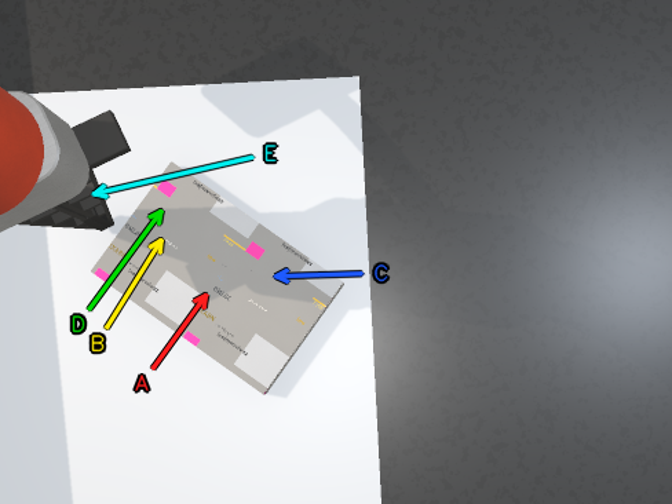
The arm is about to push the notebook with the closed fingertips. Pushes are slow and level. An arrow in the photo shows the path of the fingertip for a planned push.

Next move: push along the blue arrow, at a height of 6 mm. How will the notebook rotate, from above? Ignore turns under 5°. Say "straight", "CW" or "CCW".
CW
